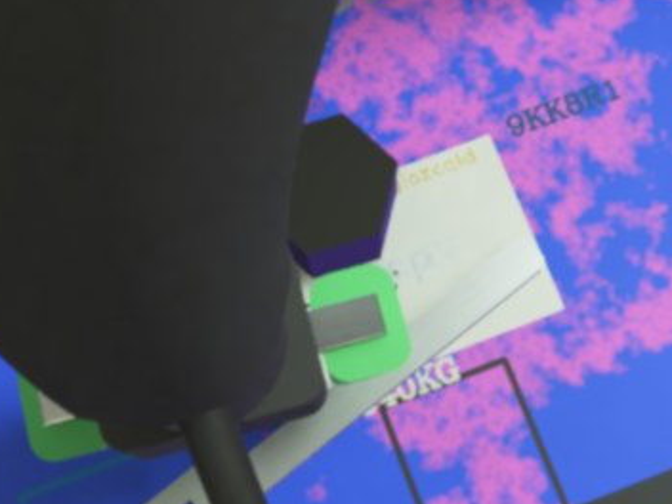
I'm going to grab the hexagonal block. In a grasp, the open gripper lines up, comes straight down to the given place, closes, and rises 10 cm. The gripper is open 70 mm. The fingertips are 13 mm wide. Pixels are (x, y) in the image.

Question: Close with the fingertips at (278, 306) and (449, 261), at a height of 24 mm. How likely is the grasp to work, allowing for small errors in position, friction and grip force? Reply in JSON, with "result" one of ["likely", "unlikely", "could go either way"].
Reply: {"result": "unlikely"}
